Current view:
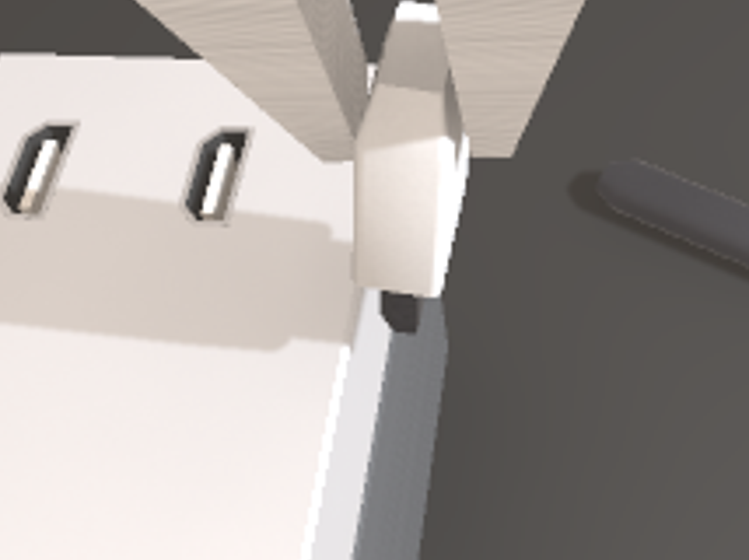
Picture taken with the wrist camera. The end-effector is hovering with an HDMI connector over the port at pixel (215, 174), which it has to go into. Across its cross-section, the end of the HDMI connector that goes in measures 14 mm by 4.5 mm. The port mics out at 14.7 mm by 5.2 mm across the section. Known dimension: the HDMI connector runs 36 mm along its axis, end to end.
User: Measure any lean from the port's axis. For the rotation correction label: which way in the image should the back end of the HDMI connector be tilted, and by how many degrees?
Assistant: Left, 8°
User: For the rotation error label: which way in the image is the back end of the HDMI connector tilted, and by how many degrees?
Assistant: Right, 8°
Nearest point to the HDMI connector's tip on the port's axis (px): (211,160)
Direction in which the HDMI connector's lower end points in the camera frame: [-0.12, 0.69, 0.72]
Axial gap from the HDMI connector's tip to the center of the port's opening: 2.6 mm
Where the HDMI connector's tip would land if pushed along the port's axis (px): (410,298)
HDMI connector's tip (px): (408,285)
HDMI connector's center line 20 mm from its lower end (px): (414,159)
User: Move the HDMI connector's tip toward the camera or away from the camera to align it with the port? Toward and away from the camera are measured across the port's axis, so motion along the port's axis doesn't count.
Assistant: Away
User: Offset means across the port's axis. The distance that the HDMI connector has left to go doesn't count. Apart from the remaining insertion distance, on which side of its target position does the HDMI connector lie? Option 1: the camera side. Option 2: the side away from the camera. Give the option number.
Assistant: 1
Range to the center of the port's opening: 19.3 cm
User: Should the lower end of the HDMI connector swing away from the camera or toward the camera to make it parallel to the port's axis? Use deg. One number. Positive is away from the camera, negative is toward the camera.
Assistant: 0
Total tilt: 8 degrees
